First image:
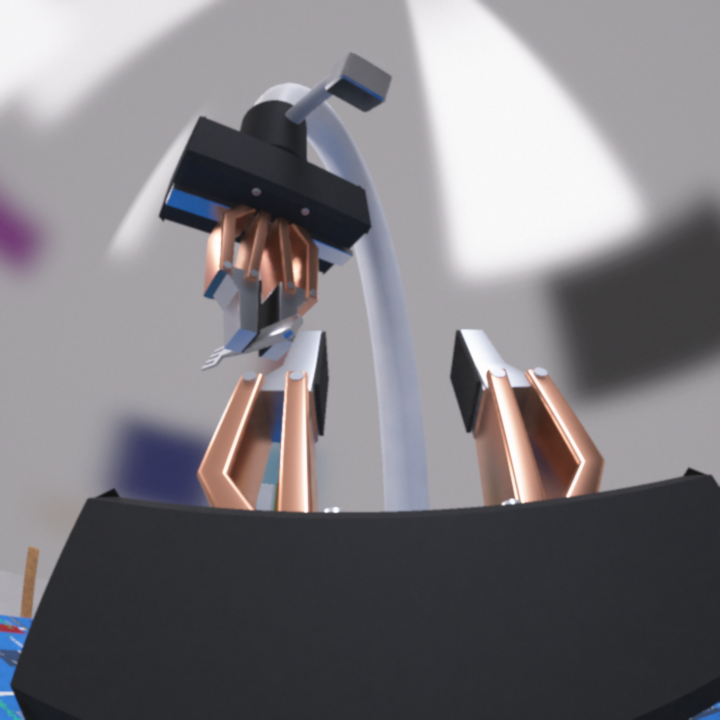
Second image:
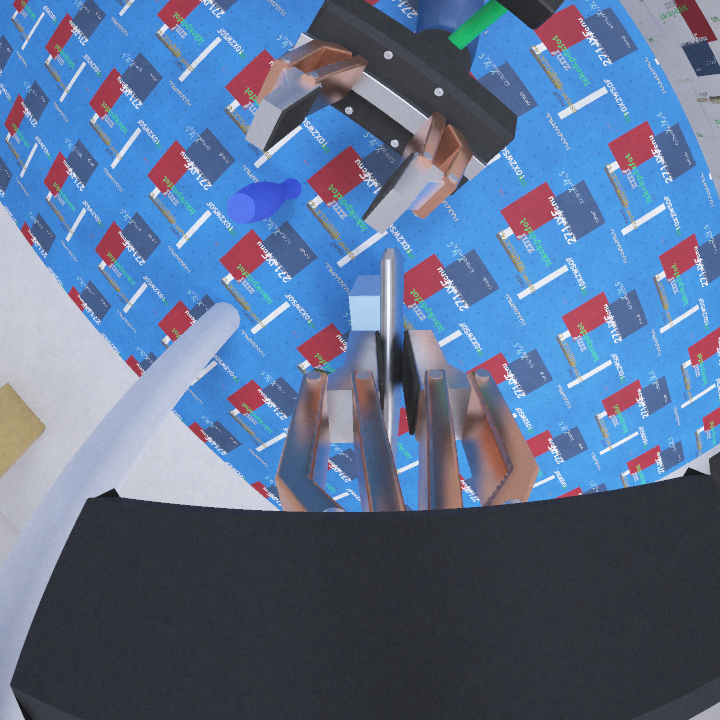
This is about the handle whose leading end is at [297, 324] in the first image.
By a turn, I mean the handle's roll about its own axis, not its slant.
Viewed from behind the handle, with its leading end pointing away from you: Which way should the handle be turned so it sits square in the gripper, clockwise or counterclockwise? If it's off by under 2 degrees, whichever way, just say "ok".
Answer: Clockwise
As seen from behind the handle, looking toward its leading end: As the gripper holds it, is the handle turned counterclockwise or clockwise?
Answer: Counterclockwise
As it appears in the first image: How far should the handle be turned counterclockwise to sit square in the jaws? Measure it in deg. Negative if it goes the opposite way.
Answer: 28
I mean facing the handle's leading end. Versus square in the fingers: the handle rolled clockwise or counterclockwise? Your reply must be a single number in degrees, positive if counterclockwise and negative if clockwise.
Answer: -28
